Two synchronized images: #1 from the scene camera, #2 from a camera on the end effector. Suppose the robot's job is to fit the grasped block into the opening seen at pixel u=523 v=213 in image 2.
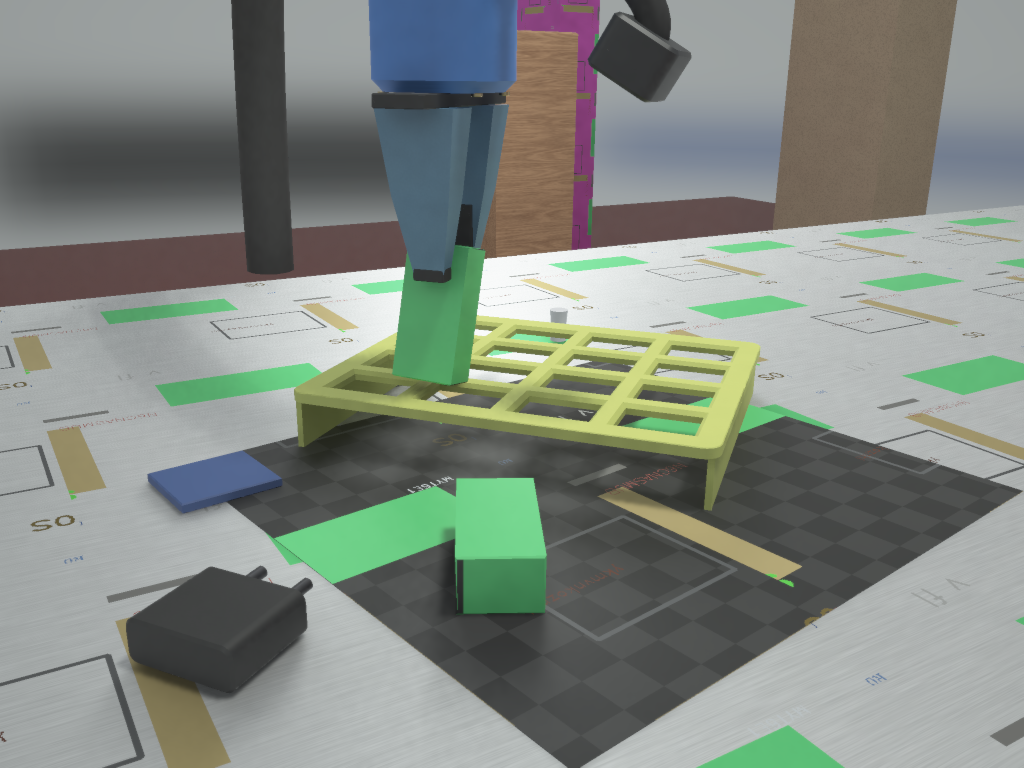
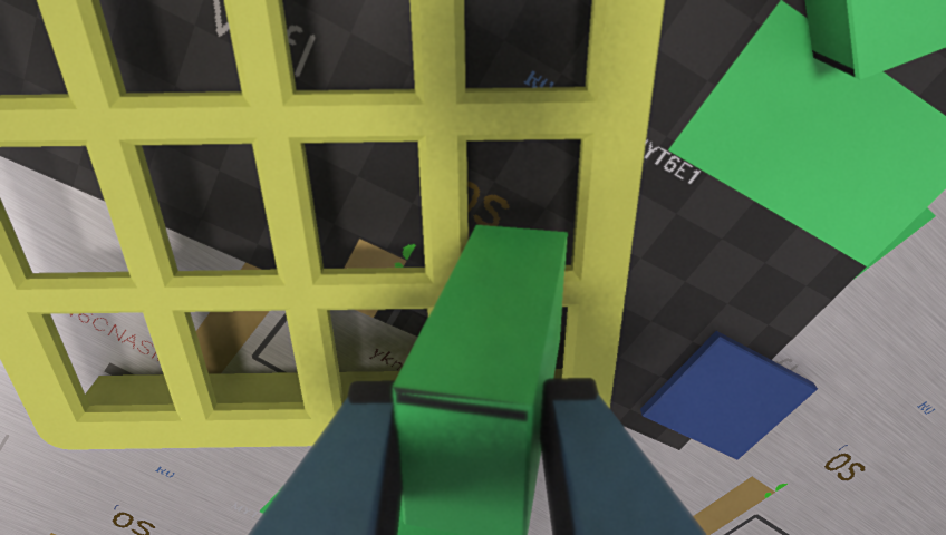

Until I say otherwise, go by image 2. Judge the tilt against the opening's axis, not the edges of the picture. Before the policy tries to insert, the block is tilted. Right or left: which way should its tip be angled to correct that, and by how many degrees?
Left, 12.0 degrees
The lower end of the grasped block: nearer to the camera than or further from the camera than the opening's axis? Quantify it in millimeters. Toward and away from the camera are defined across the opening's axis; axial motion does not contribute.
Further, 16.6 mm
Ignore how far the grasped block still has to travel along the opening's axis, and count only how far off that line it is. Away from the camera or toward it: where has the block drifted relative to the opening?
Away from it
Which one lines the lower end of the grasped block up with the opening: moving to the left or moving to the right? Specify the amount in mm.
Right, 3.5 mm
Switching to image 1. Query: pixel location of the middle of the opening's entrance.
[462, 393]
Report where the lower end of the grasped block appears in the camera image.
[430, 379]
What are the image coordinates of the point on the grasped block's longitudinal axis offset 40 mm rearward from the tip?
[441, 295]
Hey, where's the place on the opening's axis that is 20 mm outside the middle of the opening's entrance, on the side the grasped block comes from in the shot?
[462, 352]
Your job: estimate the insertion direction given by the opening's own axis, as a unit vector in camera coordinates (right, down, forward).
[-0.01, 0.95, 0.31]
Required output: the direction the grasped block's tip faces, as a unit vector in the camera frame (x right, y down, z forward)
[-0.14, 0.98, 0.13]
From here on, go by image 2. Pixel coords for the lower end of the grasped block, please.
[519, 282]
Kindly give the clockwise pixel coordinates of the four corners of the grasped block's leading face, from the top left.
[479, 226], [564, 233], [557, 336], [479, 327]
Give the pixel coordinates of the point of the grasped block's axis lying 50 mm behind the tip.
[479, 414]
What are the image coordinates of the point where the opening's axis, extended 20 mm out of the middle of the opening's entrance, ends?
[530, 253]
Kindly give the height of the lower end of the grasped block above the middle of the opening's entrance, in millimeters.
4.9 mm
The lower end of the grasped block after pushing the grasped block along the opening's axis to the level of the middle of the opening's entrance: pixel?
[518, 272]
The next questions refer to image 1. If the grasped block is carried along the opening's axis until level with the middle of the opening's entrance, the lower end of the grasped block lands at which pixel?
[430, 388]
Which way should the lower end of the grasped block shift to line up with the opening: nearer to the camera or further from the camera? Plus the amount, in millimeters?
Nearer, 7.5 mm
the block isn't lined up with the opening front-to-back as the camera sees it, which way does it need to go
forward, toward the camera
